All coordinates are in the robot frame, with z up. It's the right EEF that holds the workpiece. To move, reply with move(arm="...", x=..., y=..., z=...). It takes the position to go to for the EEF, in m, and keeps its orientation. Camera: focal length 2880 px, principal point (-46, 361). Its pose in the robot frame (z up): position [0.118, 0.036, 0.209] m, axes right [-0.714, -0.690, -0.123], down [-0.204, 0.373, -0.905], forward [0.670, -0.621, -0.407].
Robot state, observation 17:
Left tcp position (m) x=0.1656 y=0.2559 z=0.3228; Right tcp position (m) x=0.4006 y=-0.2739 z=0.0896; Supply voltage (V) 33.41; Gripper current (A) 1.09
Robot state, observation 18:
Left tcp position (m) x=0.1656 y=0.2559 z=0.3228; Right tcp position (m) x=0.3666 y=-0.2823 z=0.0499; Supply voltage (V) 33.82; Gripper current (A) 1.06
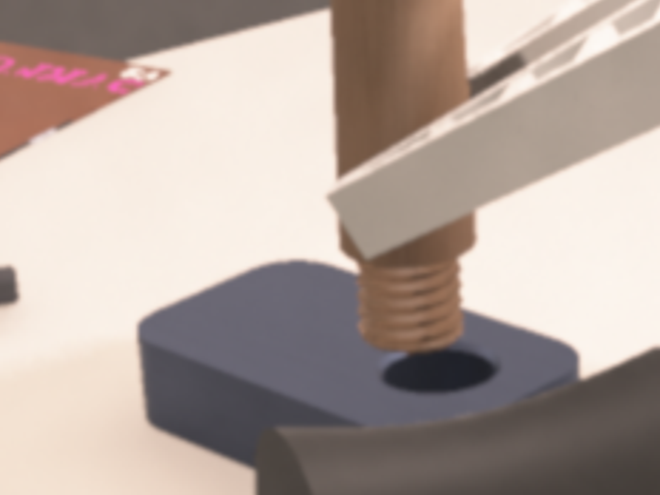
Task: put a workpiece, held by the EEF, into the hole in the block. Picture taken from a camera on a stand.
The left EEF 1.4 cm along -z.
move(arm="left", x=0.1656, y=0.2559, z=0.3088)
